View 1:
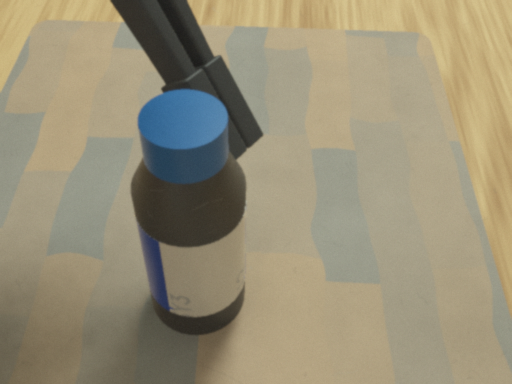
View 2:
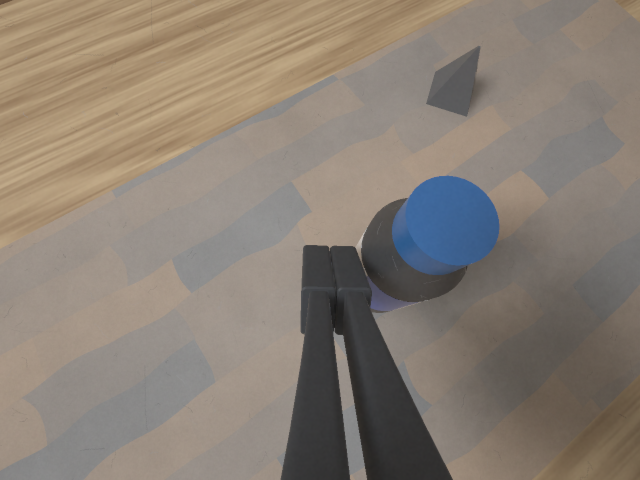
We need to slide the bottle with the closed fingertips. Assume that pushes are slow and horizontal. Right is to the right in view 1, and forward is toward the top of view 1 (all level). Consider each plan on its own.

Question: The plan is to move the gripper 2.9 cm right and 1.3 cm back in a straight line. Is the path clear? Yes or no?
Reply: Yes

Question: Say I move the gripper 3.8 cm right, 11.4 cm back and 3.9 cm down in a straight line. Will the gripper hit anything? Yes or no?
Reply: Yes

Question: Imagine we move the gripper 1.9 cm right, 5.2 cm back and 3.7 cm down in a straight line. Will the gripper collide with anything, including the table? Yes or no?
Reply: Yes
